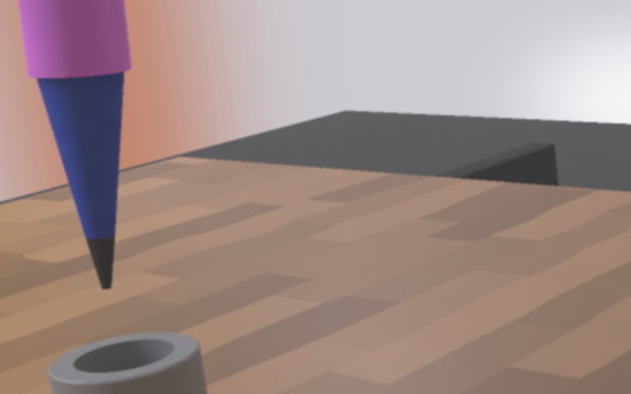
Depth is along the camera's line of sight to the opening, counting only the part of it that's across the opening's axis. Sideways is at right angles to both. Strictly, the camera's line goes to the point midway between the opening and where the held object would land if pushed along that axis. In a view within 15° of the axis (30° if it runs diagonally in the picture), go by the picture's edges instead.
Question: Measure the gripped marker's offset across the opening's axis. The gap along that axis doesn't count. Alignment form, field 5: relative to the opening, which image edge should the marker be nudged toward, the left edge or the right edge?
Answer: Right edge
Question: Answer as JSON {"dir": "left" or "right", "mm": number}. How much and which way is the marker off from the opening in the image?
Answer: {"dir": "left", "mm": 1.0}
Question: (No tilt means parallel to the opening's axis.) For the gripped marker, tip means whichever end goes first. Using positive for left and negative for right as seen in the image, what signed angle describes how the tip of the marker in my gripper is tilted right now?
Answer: 3°
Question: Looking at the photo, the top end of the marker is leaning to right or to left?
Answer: right
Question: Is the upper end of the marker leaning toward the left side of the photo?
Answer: No
